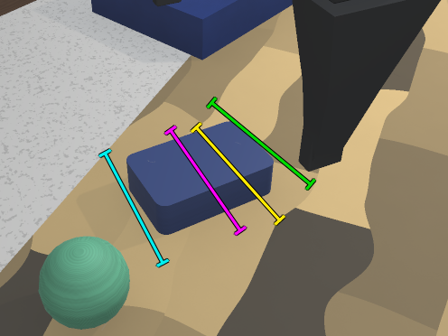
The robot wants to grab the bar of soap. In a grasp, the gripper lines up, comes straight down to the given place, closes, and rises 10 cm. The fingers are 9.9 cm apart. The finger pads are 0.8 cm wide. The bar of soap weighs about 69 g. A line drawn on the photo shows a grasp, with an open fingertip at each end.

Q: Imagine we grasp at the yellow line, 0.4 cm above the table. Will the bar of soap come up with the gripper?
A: Yes.
